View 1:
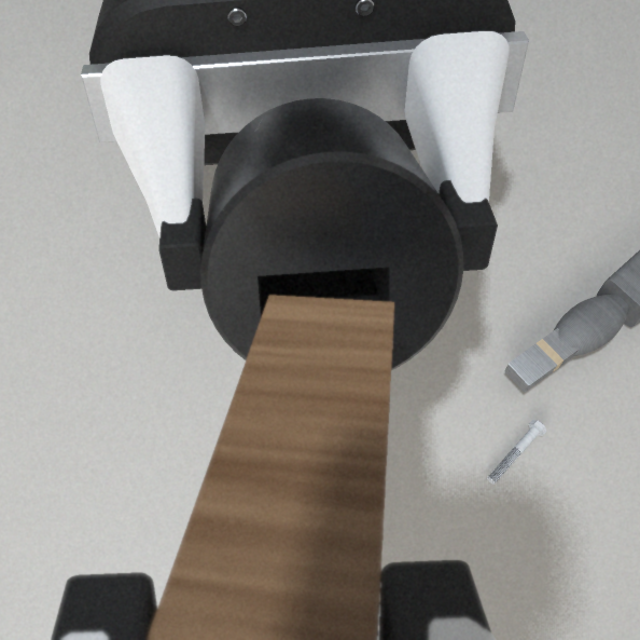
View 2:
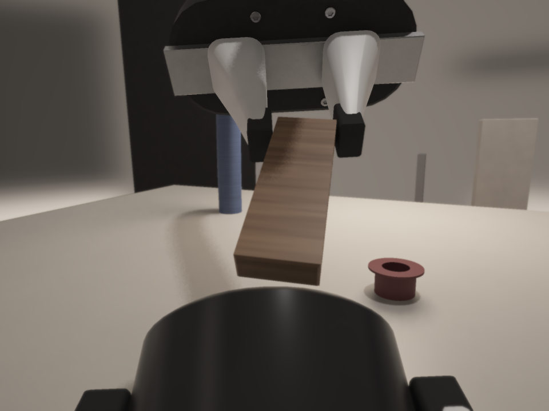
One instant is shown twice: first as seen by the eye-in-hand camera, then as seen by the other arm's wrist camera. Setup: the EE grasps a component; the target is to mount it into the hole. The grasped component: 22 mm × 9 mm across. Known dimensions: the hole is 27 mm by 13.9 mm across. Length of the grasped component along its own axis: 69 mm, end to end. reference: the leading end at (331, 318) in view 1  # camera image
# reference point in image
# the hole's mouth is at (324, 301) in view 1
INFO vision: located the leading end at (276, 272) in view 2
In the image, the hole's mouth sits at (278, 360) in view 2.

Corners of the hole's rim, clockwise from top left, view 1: (257, 276), (389, 267), (389, 325), (262, 334)
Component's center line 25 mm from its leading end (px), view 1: (314, 406)
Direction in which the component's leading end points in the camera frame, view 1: [0.20, -0.45, 0.87]
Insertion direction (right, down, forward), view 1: [-0.01, -0.43, 0.90]
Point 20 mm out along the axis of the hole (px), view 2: (275, 287)
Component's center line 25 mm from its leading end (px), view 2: (290, 205)
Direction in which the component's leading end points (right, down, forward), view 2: [-0.17, 0.68, -0.71]
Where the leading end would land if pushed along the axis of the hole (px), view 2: (279, 345)
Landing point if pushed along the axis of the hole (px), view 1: (321, 269)

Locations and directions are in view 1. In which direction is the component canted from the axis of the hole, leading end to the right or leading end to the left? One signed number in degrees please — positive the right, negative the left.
12

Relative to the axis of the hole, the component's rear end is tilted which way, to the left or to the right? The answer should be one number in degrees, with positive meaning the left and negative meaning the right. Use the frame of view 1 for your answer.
12

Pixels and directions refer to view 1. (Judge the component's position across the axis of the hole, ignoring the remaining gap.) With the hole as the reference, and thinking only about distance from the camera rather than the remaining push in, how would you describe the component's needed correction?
Further from the camera

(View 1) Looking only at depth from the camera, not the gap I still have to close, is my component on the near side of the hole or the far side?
It's on the near side.
